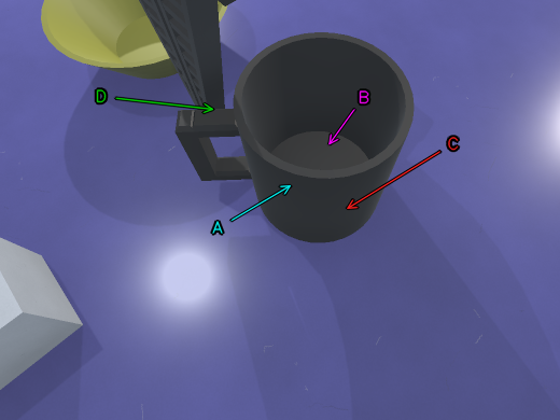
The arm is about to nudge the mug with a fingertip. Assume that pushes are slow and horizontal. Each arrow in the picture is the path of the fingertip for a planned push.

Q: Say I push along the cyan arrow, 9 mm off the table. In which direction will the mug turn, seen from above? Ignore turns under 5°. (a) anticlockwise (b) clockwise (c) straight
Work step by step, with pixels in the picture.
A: The push goes from (231, 220) to (289, 186).
In the picture, it goes mostly right.
The center of mass is at (308, 153). Projected to the push's height, it's at (308, 176).
The push's line passes through the center of mass.
Pushing right, through the center of mass, slides it with almost no turn.
Answer: c
